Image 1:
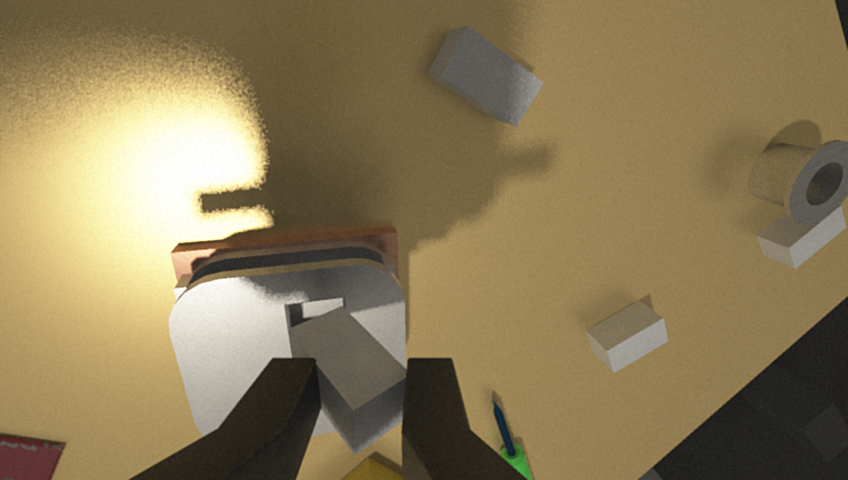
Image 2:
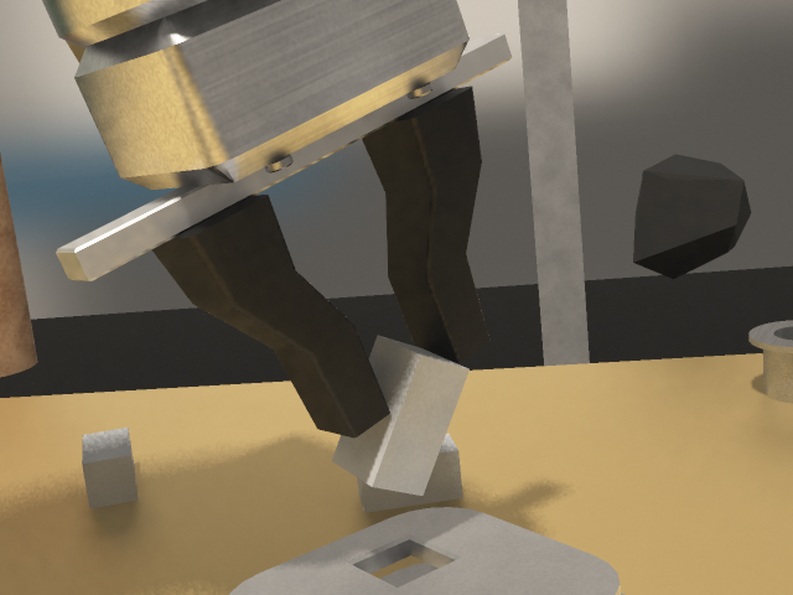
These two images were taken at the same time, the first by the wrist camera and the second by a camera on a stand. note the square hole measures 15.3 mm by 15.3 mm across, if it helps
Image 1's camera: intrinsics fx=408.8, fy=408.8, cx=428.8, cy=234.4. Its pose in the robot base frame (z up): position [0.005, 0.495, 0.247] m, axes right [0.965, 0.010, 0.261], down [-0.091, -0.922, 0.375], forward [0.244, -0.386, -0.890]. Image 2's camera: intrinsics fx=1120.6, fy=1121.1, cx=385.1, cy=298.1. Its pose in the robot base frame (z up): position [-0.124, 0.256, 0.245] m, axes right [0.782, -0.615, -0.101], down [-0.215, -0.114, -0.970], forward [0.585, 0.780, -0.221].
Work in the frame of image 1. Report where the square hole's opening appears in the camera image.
(317, 325)
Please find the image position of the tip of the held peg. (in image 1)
(318, 338)
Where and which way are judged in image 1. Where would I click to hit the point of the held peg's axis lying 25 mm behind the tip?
(376, 406)
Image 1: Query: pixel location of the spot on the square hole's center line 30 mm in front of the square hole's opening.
(320, 401)
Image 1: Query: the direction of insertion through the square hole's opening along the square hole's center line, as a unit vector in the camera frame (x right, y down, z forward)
[-0.26, -0.38, 0.89]
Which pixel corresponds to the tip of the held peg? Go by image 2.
(377, 478)
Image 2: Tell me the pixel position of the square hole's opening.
(403, 559)
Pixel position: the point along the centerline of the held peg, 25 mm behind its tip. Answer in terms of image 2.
(419, 363)
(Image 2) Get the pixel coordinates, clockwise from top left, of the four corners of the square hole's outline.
(351, 561), (408, 536), (456, 557), (397, 585)
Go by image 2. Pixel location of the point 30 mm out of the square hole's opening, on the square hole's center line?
(388, 419)
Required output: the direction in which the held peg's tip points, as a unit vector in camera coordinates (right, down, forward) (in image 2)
[-0.34, 0.94, 0.04]
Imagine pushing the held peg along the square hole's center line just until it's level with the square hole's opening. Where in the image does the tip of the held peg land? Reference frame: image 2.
(384, 549)
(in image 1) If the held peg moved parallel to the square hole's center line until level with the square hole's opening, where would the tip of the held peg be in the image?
(317, 305)
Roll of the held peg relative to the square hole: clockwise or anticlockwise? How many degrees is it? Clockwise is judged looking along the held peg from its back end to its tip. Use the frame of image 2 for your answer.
0°
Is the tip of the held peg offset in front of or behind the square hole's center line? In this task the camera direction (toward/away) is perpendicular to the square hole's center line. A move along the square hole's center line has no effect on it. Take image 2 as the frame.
behind
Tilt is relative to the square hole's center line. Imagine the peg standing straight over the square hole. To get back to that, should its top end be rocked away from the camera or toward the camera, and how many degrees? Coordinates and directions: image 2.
Toward the camera, 10 degrees.
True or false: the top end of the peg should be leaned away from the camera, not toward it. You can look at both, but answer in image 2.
False
